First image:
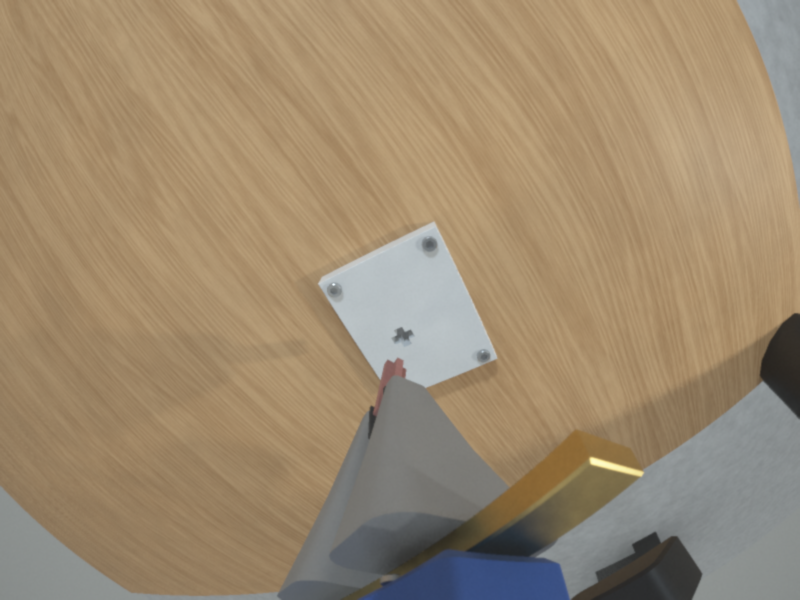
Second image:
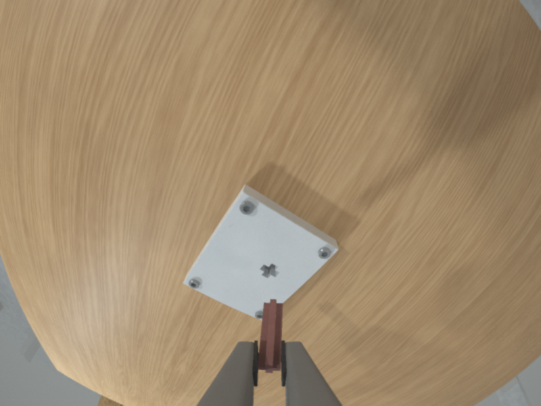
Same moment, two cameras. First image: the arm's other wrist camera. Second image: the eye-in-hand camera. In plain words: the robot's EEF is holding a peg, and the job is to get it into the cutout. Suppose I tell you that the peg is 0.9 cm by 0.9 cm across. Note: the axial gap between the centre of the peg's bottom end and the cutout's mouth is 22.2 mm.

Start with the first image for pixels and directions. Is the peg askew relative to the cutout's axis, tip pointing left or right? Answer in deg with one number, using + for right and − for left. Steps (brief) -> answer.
Tip at [395, 366]
10 mm back along its center line: [393, 380]
If it were straight, that would be at [394, 381]
The difference has a component of 1.4 px left
At about 2.59 px/mm, that's 1.4 / 2.59 = 0.5 mm
Its rear end leans asin(0.5 / 10) = 3° that way, so its tip points right
=> 3

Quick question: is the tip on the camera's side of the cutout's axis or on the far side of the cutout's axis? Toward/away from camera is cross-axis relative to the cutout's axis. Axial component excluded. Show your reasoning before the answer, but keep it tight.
The first image: tip at [395, 366], cutout at [402, 337]
The second image: tip at [273, 304], cutout at [269, 271]
Let g be the gap along the axis, d the offset away from the first image's camera, and s the offset to the right in the first image
s ≈ -2.7 mm
In the first image it looks 12.3 mm out along the axis: 0.51 g + 0.86 d + 0.01 s = 12.3
In the second image it looks 16.2 mm out along the axis: 0.67 g - 0.36 d - 0.65 s = 16.2
Solving: g = 22.2 mm, d = 1.2 mm
=> far side

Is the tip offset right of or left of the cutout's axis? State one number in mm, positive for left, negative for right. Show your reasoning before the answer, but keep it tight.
Tip at [395, 366], cutout at [402, 337]
Gap along the axis ≈ 22.2 mm
Pushed straight in, it lands at [396, 339]
Its miss has a component of 6.0 px left
Scale that way ≈ 2.17 px/mm
Offset = 6.0 / 2.17 = 2.8 mm
=> 2.8

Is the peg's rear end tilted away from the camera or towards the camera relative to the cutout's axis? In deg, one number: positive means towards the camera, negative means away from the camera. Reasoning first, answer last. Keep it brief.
If it were straight, the peg would be seen about 35° from end-on
It's seen about 32° from end-on
Its rear end leans 35 - 32 = 3° towards the camera, so its tip points away from the camera
=> 3

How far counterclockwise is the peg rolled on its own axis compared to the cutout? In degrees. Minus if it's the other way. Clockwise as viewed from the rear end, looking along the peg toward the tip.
34

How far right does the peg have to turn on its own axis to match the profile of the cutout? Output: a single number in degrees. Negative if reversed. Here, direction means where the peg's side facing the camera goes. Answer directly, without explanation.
34
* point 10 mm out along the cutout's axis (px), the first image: [402, 348]
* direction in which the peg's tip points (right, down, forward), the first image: [0.07, -0.36, 0.93]
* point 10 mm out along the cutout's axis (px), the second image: [269, 284]
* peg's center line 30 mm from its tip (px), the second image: [269, 362]
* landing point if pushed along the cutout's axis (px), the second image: [274, 273]

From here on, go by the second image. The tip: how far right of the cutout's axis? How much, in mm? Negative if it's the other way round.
2.4

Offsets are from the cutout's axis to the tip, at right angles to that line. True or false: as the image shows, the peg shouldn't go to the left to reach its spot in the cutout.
False
